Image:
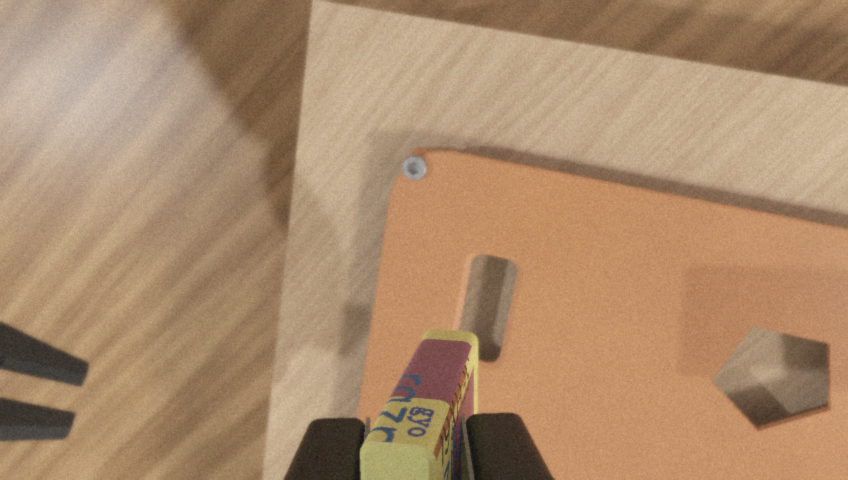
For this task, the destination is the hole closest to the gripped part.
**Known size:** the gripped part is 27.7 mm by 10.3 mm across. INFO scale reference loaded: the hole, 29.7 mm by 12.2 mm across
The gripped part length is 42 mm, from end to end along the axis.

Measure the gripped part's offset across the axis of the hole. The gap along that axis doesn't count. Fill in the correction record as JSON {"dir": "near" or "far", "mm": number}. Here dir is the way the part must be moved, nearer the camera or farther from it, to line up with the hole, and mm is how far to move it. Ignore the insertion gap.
{"dir": "far", "mm": 1.2}
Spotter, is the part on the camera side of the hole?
Yes
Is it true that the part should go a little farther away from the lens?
Yes
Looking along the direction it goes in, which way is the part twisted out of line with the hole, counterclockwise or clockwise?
It's twisted 10.3° counterclockwise out of line.
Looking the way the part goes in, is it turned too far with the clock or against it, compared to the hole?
Against it
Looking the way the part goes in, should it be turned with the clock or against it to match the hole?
With it
